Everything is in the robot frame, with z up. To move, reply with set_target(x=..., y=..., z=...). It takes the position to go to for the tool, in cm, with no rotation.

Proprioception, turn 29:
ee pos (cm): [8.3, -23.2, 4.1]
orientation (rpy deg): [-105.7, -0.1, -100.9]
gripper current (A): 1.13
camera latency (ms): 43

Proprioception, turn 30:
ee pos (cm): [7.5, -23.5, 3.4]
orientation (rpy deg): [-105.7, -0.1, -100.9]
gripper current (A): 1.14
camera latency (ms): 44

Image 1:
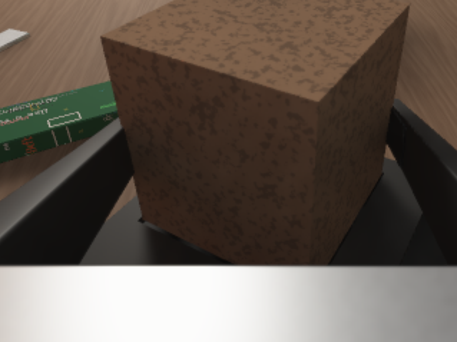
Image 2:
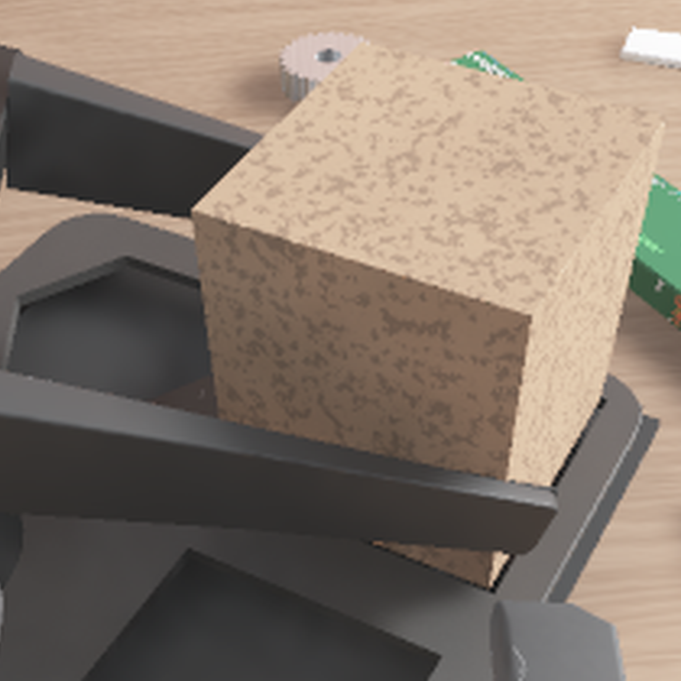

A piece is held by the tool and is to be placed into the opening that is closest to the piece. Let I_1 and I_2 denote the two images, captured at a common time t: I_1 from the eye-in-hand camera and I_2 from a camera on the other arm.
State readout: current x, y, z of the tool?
[7.5, -23.5, 3.4]
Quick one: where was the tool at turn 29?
[8.3, -23.2, 4.1]
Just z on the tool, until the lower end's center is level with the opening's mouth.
set_target(x=7.5, y=-23.5, z=3.4)
